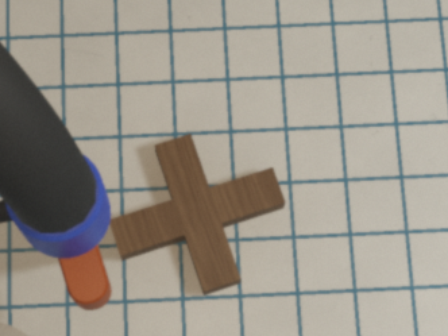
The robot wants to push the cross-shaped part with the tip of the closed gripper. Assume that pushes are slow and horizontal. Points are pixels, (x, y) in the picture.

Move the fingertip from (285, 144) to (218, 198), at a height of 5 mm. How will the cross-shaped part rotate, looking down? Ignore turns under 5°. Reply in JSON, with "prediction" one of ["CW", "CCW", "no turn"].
{"prediction": "CW"}
